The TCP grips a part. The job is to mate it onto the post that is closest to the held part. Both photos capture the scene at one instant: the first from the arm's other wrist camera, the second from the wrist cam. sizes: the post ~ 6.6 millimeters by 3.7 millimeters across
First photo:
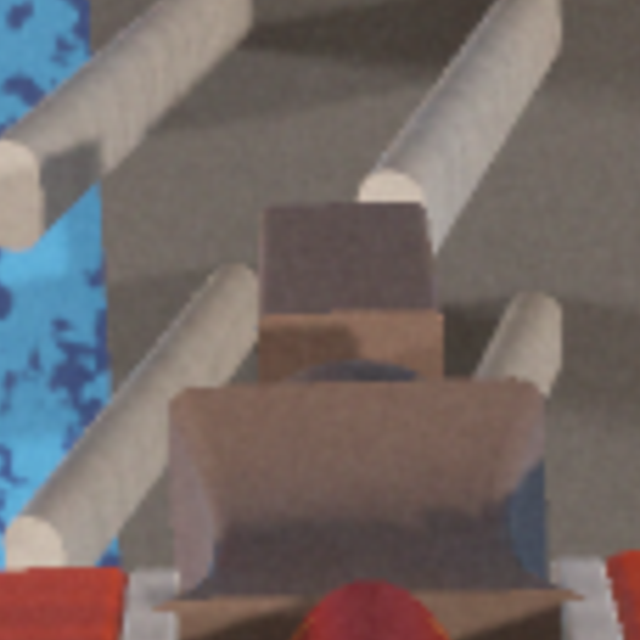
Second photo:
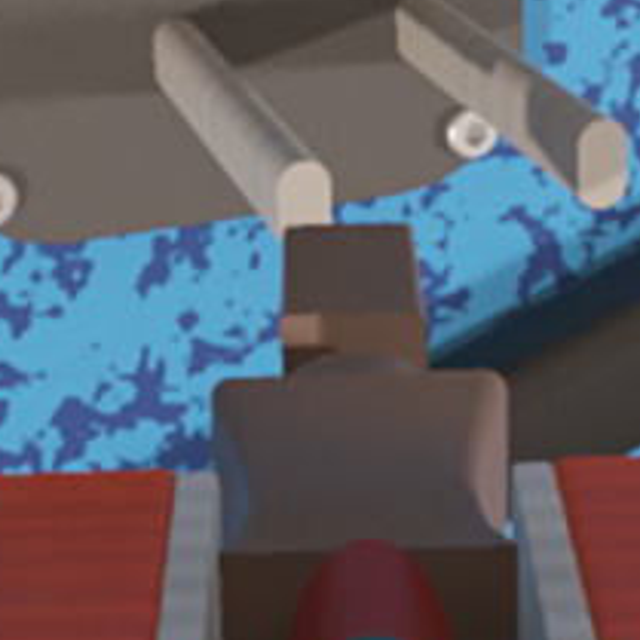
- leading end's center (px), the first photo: (346, 306)
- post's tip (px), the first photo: (392, 229)
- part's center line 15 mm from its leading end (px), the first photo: (354, 454)
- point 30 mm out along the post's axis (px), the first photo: (208, 504)
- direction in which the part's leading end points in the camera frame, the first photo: [0.00, -0.24, 0.97]
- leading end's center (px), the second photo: (349, 303)
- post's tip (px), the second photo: (304, 207)
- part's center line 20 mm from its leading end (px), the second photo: (359, 473)
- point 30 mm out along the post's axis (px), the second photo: (472, 409)
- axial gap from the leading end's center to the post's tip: 12.6 mm
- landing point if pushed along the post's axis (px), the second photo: (290, 228)
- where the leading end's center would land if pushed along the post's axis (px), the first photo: (411, 208)

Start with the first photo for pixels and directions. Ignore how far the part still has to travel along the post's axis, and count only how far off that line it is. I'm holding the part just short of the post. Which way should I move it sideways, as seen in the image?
Left.

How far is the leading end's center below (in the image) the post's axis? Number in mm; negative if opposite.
-1.4

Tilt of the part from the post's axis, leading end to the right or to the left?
left

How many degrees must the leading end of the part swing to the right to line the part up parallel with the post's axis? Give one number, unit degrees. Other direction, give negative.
+17

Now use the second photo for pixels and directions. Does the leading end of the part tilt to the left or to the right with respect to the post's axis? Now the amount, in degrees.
17 deg right

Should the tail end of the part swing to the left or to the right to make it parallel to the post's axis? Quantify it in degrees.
17 deg right

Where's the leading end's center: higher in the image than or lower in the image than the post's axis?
lower

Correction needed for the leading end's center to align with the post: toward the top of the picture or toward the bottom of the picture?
up
